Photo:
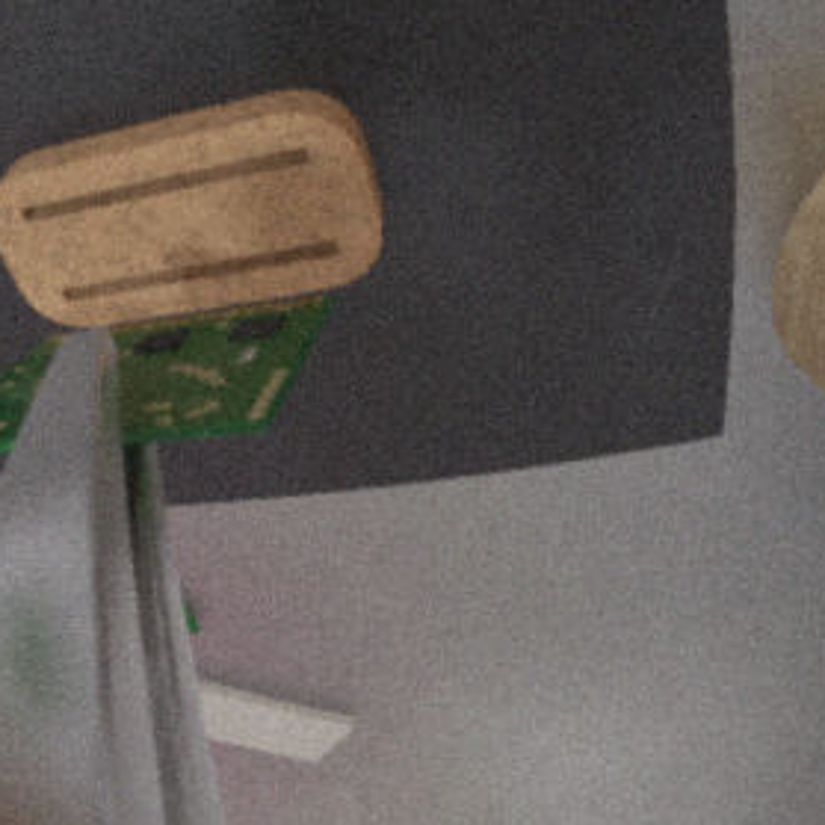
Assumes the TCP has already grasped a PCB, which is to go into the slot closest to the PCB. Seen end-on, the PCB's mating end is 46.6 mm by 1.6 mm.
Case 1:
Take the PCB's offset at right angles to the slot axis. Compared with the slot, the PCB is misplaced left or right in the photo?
Right
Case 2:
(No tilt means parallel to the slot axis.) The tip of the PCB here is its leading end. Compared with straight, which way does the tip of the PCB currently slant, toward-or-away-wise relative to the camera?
Away from the camera
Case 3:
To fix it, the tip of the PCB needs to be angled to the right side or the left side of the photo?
It needs to be angled to the left side.
